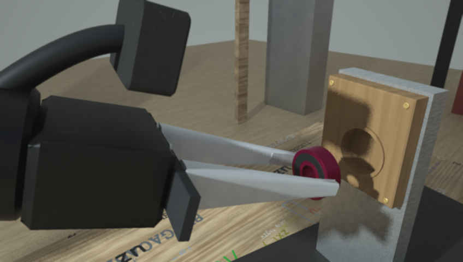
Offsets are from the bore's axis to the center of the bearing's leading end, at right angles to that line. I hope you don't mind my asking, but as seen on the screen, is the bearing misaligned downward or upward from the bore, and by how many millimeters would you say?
Downward, 5 mm
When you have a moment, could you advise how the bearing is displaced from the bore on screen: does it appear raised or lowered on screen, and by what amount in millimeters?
Lowered, 5 mm
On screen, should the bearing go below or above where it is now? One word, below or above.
above
